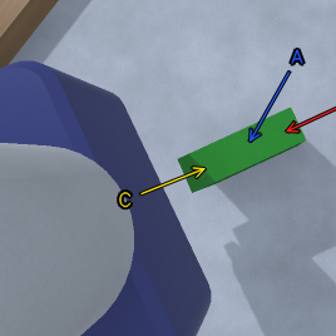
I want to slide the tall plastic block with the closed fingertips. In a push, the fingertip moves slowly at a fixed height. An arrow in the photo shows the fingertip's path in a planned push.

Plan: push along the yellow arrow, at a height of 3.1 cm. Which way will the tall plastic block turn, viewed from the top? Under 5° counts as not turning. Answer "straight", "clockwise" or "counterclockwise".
straight

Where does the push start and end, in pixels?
From [141, 193] to [204, 168]
